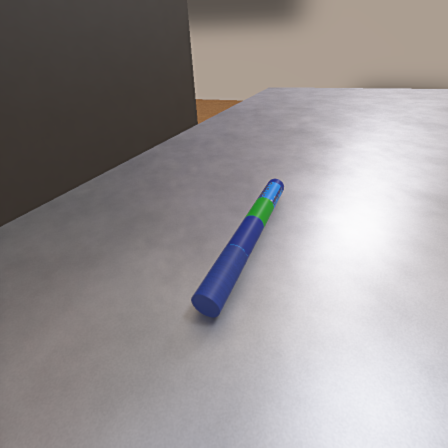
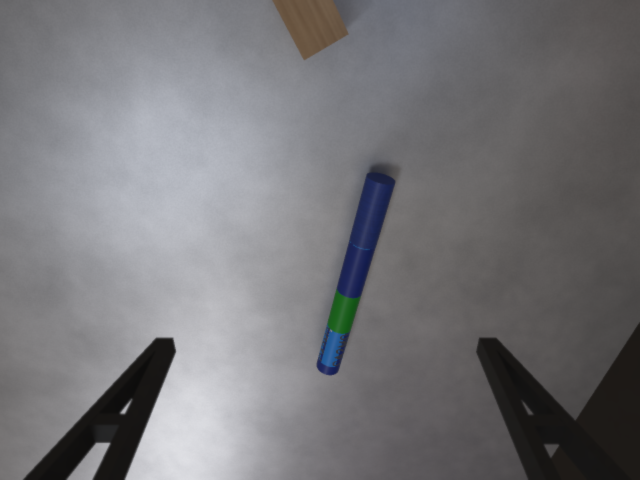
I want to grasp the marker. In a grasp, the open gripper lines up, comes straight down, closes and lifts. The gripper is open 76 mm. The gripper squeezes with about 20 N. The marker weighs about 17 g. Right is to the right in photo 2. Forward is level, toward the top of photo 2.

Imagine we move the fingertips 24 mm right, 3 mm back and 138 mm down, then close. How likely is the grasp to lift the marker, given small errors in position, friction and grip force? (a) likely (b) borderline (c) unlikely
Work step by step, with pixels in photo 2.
Open fingertips: [298, 168] and [443, 167]
Their height above the table: 11 mm
Way in: clear.
Between the pads: nothing. They close 3 mm to the side of it.
Answer: c

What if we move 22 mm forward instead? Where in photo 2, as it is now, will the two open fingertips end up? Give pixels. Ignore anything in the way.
[159, 272] and [493, 272]
